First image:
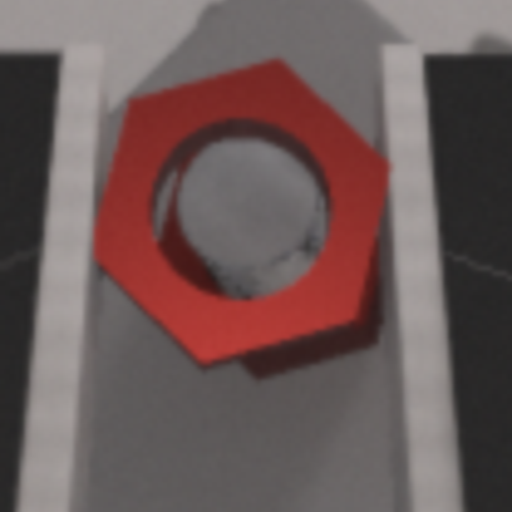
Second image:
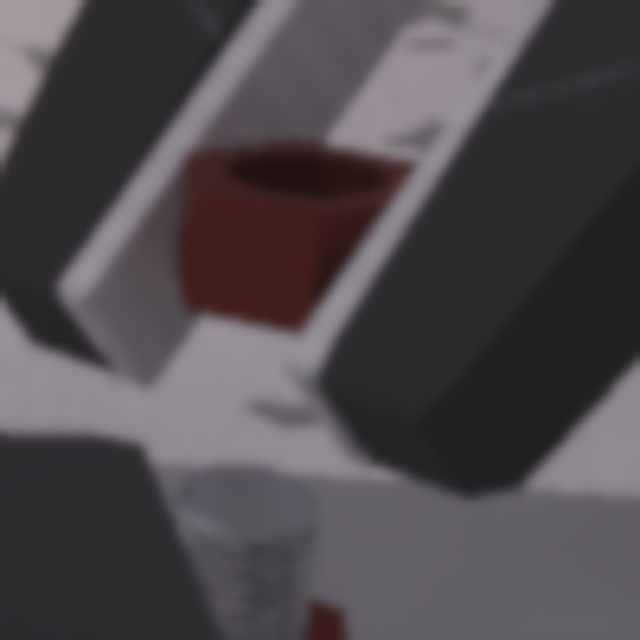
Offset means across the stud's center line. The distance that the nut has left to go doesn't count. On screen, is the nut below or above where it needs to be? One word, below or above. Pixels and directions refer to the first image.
below

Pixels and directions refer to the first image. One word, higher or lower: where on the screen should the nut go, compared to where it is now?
higher

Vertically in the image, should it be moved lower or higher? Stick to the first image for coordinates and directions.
Higher

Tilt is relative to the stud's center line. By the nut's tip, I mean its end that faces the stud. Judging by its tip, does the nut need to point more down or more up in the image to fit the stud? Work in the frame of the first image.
down

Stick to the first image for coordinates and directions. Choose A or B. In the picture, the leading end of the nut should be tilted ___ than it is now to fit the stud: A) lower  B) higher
A

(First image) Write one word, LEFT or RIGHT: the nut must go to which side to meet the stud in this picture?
LEFT

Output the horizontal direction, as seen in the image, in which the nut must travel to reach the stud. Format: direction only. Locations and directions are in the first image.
left

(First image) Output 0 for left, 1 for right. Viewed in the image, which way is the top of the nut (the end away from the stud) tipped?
1

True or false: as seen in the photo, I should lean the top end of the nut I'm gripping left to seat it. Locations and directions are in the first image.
True
